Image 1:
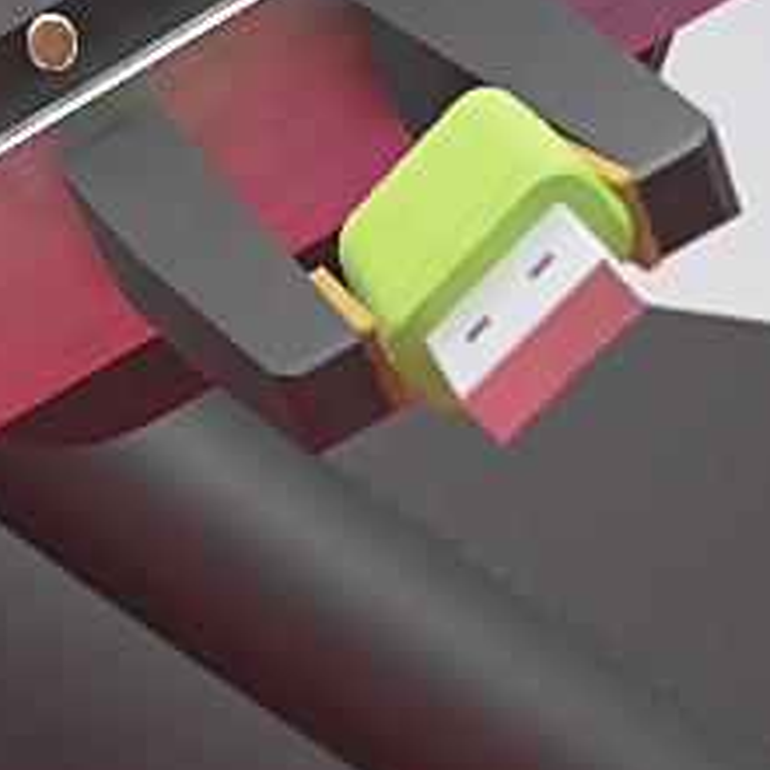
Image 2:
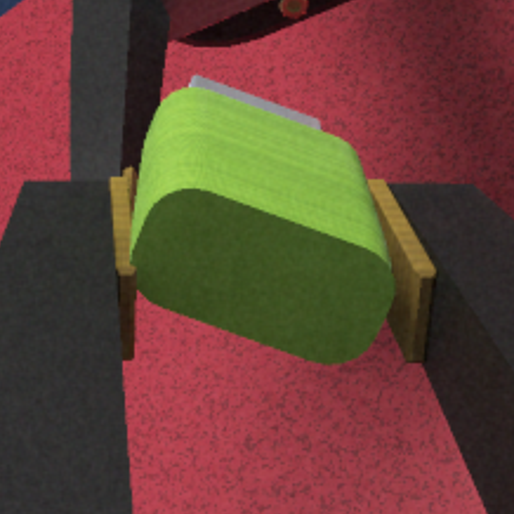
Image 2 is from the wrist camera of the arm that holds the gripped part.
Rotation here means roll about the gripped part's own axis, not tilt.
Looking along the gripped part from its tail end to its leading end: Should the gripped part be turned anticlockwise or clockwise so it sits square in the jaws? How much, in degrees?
Anticlockwise, 19°
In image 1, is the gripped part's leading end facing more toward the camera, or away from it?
Toward
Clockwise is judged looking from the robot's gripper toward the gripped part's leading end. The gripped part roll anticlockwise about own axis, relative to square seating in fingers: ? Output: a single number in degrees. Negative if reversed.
-19
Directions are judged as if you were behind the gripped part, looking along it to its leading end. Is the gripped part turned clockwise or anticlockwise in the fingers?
Clockwise
